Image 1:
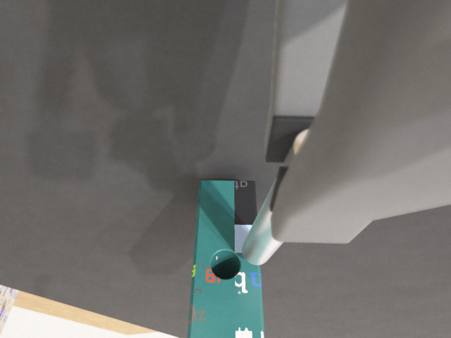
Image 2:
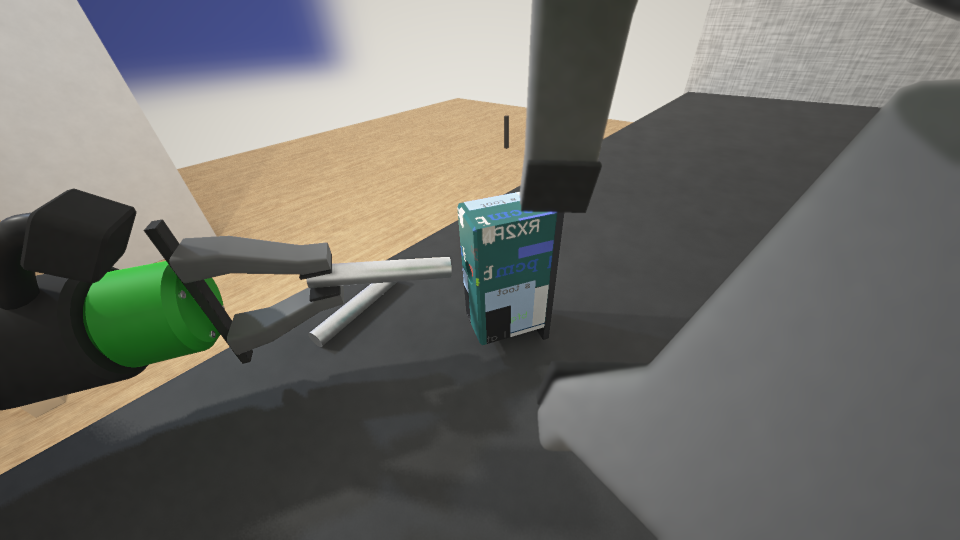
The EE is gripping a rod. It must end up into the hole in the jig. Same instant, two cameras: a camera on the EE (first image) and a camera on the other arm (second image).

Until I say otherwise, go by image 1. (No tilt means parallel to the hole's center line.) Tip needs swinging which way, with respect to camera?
Toward the camera.
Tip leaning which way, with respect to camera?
Away from the camera.
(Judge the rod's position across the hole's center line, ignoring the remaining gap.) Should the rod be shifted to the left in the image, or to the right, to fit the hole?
It should be shifted to the left.
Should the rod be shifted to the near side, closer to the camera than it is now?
Yes
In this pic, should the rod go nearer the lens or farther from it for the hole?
Nearer
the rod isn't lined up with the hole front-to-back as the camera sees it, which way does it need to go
forward, toward the camera
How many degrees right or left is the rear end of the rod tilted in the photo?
6° right.
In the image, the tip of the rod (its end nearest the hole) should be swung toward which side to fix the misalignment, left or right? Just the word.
right
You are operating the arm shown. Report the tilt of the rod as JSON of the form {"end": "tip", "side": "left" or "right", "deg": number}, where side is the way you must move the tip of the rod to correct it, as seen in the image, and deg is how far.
{"end": "tip", "side": "right", "deg": 6}
